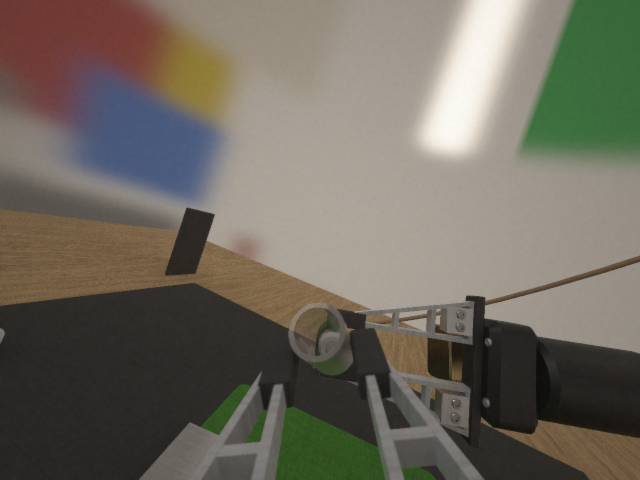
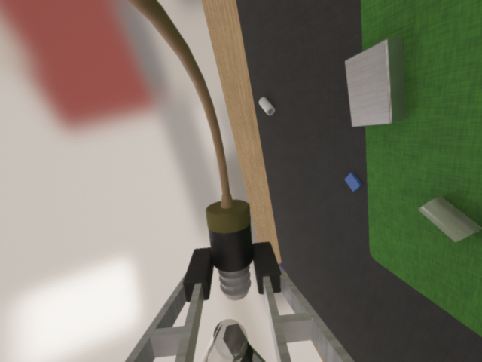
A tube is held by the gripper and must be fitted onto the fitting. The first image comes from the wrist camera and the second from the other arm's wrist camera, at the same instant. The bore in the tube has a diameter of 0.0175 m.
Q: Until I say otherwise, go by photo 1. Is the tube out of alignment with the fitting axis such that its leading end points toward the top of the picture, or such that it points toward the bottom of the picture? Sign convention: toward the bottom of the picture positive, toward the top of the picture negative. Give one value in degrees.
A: 24

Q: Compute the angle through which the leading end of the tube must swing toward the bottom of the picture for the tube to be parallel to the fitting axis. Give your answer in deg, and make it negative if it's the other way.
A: -24

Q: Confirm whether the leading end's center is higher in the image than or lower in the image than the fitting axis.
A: Higher

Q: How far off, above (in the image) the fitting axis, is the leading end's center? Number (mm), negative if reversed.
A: 6.1

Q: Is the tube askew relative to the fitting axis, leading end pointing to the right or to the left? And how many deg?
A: 9° right

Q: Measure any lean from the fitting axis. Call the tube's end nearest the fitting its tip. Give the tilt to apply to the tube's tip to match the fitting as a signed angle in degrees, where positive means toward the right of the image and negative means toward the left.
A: -9°
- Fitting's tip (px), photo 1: [332, 348]
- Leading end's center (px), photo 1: [332, 350]
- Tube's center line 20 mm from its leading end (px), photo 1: [324, 340]
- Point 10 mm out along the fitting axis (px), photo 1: [332, 352]
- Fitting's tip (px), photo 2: [236, 290]
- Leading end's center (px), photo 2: [230, 338]
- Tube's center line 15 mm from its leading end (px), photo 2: [224, 351]
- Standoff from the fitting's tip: 32.7 mm
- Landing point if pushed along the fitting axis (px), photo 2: [225, 290]
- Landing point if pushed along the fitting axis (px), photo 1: [332, 337]

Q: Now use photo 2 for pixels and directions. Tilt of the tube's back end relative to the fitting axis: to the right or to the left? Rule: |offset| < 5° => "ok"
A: Left

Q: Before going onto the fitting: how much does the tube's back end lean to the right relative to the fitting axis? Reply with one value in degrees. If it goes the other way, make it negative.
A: -20
